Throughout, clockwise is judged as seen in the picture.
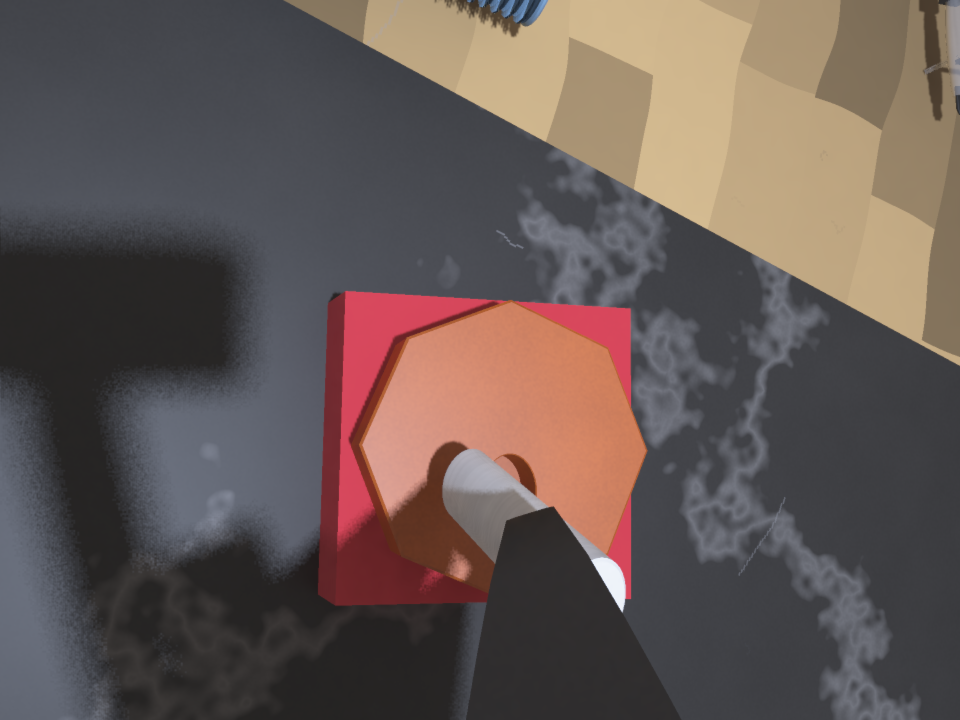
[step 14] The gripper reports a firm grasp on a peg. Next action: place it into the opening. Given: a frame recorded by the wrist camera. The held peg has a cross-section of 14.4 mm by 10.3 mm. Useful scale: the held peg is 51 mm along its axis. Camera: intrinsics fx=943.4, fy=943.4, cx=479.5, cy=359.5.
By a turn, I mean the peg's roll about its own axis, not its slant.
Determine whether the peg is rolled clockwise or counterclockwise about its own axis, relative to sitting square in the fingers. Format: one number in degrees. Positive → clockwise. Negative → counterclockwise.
28
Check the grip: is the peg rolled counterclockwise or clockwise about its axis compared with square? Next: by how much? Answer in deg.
28° clockwise
